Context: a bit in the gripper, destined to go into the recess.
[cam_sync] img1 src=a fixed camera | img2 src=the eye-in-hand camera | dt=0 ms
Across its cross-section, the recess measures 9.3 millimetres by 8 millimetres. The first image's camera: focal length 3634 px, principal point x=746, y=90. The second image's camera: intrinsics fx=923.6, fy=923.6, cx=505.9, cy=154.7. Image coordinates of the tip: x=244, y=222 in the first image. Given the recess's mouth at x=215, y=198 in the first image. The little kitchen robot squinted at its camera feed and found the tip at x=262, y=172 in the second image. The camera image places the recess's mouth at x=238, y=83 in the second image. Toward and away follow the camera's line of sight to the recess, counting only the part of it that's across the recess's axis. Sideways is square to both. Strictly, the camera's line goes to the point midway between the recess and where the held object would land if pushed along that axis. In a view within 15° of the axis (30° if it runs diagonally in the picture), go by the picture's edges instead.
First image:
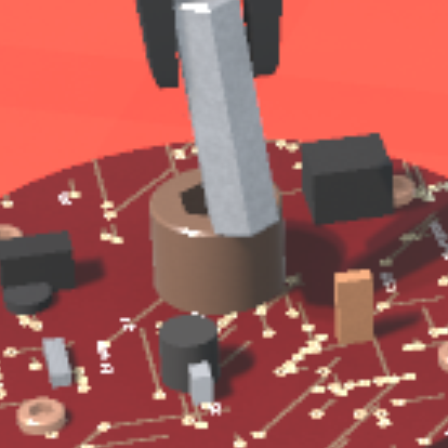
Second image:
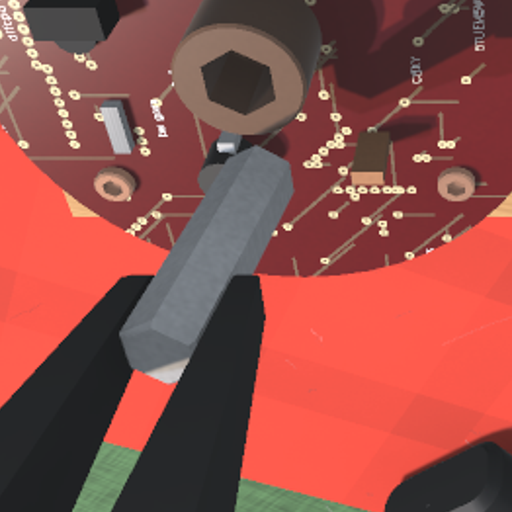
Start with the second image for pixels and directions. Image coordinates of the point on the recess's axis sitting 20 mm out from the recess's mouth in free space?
x=193, y=194
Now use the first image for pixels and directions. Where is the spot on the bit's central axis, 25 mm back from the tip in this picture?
x=209, y=32
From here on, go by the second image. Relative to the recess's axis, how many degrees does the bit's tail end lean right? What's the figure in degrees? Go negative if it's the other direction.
-7.1
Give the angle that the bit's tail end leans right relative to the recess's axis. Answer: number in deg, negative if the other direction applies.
-7.1
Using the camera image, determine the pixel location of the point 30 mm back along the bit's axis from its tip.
x=161, y=354
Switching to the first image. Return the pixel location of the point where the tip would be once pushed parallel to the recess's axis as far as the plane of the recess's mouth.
x=245, y=244
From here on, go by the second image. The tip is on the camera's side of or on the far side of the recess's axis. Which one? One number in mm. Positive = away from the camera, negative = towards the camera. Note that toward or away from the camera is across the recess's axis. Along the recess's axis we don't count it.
9.2
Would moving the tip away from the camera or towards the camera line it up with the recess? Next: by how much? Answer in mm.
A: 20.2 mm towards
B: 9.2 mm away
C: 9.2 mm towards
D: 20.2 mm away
C
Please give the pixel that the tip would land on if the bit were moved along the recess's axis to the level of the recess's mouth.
x=267, y=156
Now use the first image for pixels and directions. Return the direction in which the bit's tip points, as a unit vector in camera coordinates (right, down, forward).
[0.09, 0.88, 0.47]
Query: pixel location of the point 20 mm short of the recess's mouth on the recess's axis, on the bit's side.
x=207, y=52
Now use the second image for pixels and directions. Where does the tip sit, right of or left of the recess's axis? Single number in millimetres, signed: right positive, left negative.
6.1
